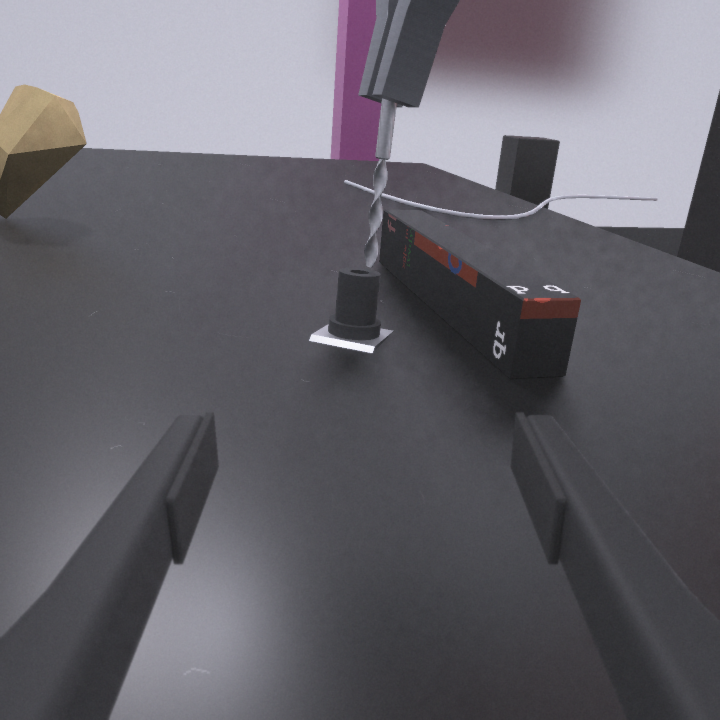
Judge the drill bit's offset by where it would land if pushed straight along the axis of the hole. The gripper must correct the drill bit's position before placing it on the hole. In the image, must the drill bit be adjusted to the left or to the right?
To the left
